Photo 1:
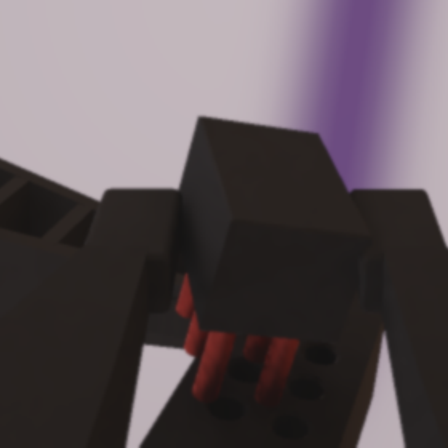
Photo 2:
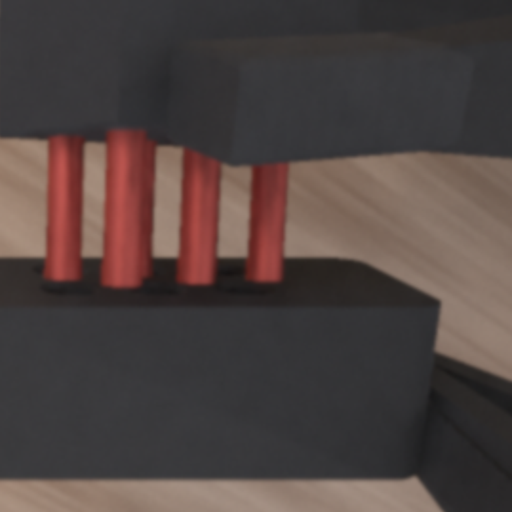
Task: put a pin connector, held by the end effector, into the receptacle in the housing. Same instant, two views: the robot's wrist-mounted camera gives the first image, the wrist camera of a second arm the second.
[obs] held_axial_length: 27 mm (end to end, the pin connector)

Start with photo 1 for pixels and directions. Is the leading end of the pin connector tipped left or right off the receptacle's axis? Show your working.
Leading end at (225, 352)
20 mm back along its center line: (265, 220)
If it were straight, that would be at (242, 212)
The difference has a component of 23.7 px right
At about 8.04 px/mm, that's 23.7 / 8.04 = 2.9 mm
Its rear end leans asin(2.9 / 20) = 8° that way, so its leading end points left
Answer: left

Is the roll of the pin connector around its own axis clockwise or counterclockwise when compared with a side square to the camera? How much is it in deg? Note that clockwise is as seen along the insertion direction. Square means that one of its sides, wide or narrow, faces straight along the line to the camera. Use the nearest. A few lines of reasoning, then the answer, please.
Across its leading end, its midline runs from (187, 349) to (262, 355)
Square to the camera, that would run from (188, 340) to (263, 364)
So it's rolled about 20° counterclockwise
Answer: counterclockwise, 20°

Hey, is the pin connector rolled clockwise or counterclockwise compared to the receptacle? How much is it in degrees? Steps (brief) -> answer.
Across its leading end, its midline runs from (187, 349) to (262, 355)
Matched to the receptacle, that would run from (189, 337) to (261, 368)
So it's rolled about 29° counterclockwise
Answer: counterclockwise, 29°

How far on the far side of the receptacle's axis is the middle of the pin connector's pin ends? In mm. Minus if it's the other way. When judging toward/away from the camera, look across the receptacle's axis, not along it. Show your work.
Photo 1: leading end at (225, 352), receptacle at (276, 377)
Photo 2: leading end at (164, 279), receptacle at (147, 278)
Let g be the gap along the axis, d the offset away from photo 1's camera, and s the offset to the right in photo 1
s ≈ -6.9 mm
In photo 1 it looks 2.1 mm out along the axis: 0.82 g + 0.57 d + 0.02 s = 2.1
In photo 2 it looks 1.4 mm across the axis (right is positive): -0.91 d - 0.42 s = 1.4
Solving: g = 1.6 mm, d = 1.6 mm
Answer: 1.6

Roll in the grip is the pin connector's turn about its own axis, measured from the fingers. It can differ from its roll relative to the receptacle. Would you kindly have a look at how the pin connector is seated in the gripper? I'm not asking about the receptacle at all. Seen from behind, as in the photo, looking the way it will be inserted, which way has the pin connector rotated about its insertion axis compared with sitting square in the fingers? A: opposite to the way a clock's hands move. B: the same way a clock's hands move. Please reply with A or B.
A

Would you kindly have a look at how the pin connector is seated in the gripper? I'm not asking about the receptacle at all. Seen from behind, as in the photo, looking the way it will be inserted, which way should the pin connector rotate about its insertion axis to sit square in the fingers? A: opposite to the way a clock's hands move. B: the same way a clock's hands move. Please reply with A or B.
B

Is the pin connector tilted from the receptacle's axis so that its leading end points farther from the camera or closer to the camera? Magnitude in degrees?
farther, 2°

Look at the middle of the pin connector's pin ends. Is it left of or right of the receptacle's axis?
left

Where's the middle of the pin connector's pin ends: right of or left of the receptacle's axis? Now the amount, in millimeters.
left, 6.9 mm

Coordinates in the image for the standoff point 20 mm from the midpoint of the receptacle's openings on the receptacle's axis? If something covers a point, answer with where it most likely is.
(295, 237)

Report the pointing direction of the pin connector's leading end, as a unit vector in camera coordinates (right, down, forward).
[-0.26, 0.92, 0.30]

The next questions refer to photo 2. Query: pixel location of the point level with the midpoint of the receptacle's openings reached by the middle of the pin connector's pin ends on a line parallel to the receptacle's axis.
(163, 296)

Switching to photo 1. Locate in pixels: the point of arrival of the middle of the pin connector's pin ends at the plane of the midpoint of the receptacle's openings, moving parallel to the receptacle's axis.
(224, 362)

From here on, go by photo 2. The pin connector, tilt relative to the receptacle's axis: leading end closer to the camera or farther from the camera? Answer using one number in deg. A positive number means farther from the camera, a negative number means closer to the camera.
-9

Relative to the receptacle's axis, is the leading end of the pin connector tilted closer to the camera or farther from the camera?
closer
